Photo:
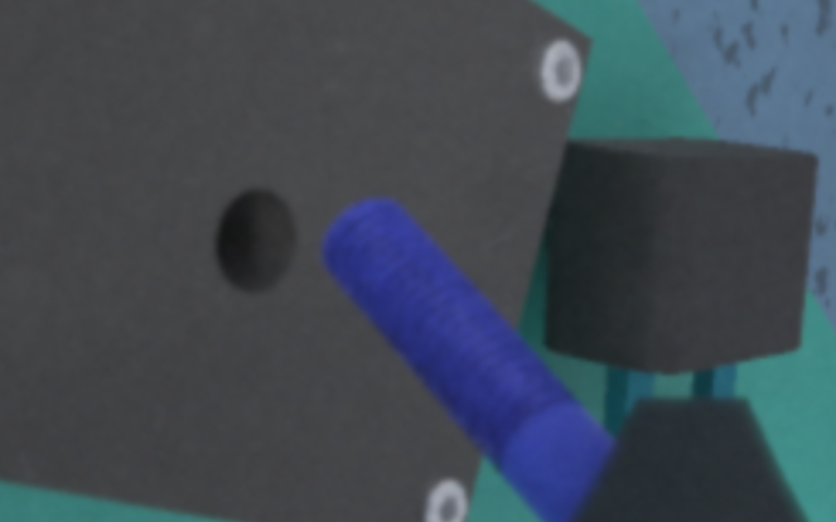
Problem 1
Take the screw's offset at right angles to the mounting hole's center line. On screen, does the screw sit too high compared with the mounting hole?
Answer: Yes

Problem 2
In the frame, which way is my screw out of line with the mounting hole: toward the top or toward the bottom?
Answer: top

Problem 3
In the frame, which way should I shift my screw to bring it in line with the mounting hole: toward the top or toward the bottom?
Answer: bottom

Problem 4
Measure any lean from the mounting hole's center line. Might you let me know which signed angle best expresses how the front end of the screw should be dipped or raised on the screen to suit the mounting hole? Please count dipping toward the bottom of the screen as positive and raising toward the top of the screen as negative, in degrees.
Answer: +27.5°

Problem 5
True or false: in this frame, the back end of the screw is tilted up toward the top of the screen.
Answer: False

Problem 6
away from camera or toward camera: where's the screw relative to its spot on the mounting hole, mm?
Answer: toward camera, 7.8 mm

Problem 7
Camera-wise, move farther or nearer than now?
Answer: Farther

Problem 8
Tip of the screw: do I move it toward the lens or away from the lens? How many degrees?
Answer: Toward the lens, 5.8°
